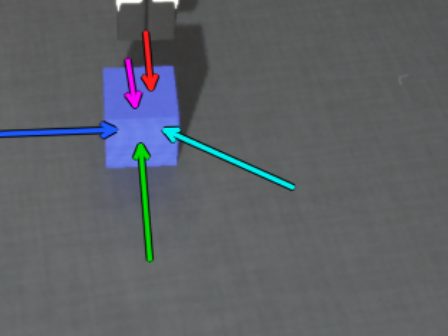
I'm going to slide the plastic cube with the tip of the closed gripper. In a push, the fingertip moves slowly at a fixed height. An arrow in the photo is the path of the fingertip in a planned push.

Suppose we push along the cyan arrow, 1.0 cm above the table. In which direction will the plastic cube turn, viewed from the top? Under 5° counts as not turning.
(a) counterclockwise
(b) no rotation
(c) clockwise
c
